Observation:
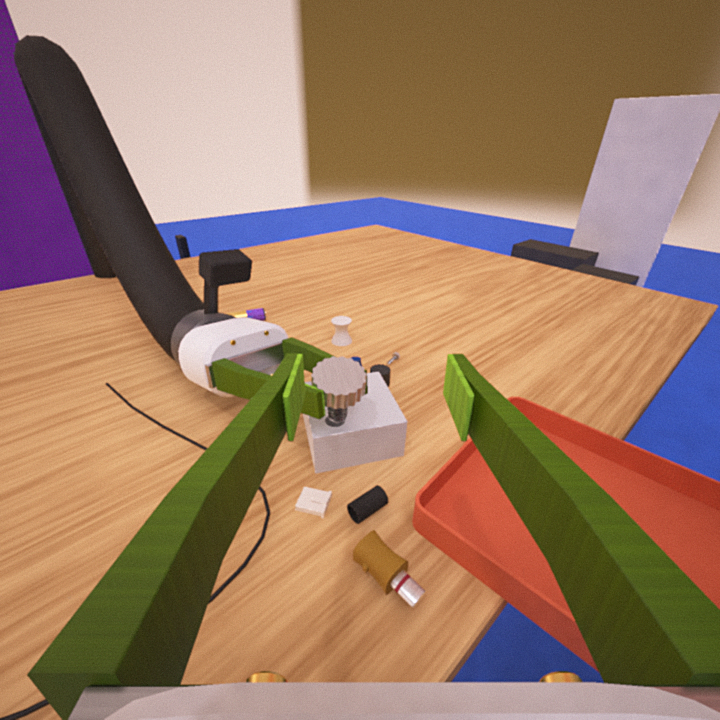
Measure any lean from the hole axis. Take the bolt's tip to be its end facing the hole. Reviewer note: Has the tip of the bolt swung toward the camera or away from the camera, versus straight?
The tip has swung 11° away from the camera.
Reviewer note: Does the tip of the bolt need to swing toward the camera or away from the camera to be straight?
The tip needs to swing 11° toward the camera.
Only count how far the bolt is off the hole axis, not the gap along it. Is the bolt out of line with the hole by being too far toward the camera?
Yes
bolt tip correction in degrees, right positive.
3
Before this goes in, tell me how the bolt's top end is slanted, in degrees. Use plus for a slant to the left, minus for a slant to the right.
-3°
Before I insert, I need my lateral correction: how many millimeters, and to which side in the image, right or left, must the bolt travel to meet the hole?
2 mm, left
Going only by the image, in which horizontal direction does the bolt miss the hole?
Rightward
